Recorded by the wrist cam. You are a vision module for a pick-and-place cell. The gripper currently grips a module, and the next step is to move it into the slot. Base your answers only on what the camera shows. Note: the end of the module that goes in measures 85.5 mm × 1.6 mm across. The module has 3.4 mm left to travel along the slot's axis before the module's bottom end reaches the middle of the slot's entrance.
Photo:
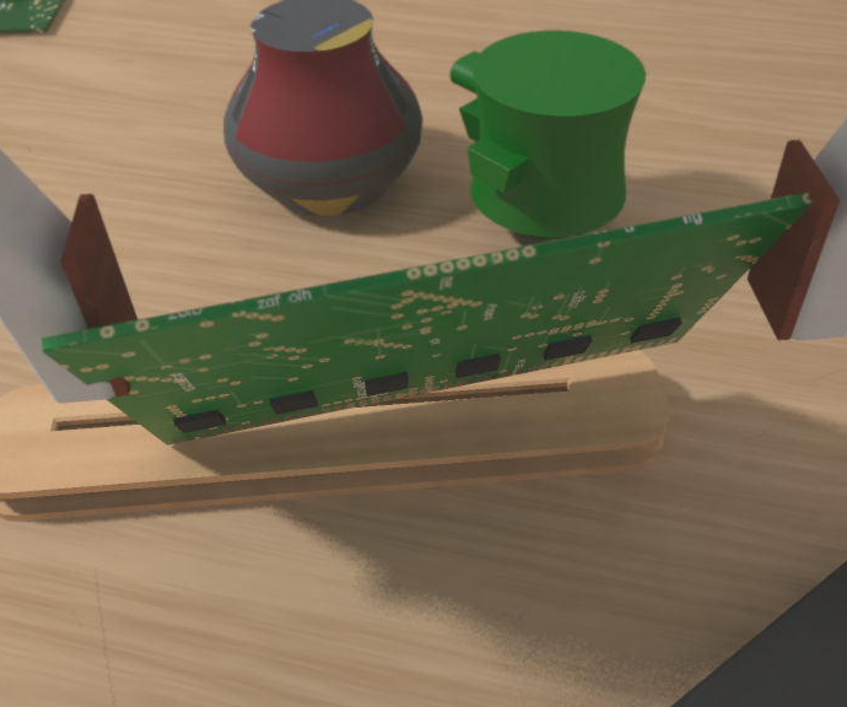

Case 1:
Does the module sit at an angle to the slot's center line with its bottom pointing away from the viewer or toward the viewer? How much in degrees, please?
Away, 29°
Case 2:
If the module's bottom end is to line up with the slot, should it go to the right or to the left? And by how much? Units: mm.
Left, 18.6 mm
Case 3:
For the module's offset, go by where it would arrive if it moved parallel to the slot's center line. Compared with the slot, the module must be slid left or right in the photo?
Left
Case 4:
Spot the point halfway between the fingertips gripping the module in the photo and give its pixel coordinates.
(452, 336)
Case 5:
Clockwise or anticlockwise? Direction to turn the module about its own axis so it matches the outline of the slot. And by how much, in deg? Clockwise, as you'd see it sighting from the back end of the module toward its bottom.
Clockwise, 7°
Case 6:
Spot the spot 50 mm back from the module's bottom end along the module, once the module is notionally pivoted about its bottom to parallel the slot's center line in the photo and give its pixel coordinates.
(419, 118)
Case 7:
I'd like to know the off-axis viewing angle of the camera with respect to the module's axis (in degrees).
14°
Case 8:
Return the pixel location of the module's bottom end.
(426, 388)
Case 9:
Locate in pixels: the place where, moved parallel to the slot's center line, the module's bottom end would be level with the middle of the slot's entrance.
(427, 402)
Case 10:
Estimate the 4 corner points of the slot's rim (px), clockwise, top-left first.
(65, 419), (558, 380), (560, 389), (63, 428)
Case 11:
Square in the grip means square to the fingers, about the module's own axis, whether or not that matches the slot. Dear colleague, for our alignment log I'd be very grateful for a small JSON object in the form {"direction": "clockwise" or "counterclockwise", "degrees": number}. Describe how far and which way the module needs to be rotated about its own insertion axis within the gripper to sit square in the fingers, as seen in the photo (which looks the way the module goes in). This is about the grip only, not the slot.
{"direction": "clockwise", "degrees": 7}
